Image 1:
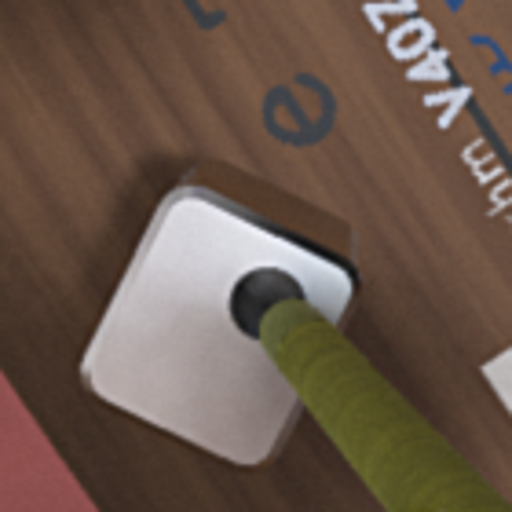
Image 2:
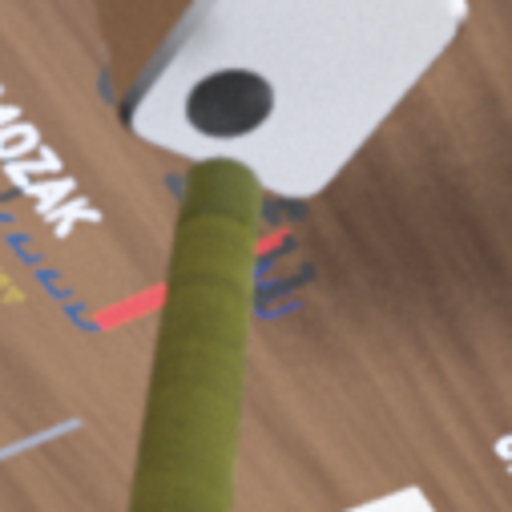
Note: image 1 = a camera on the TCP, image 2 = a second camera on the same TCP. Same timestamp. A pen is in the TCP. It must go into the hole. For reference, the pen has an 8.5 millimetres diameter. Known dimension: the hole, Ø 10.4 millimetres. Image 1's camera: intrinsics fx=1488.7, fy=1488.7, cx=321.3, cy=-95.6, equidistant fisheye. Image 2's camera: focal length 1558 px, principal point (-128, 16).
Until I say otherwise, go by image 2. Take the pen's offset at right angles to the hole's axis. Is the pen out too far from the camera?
No
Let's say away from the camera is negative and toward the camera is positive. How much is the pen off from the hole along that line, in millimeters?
+1 mm
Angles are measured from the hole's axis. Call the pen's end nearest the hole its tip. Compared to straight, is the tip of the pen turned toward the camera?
No
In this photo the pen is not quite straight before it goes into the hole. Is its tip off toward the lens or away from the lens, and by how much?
Away from the lens, 9°
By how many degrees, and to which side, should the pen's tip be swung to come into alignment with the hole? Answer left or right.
13 degrees, left
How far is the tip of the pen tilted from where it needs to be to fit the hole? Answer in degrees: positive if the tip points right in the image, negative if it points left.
+13°
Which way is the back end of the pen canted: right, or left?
It's canted left.
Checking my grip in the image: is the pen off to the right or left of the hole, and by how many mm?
Left, 3 mm
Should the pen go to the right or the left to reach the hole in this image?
The right
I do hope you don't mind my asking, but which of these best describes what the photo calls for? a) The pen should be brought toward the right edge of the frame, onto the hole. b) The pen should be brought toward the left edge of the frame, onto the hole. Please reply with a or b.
a
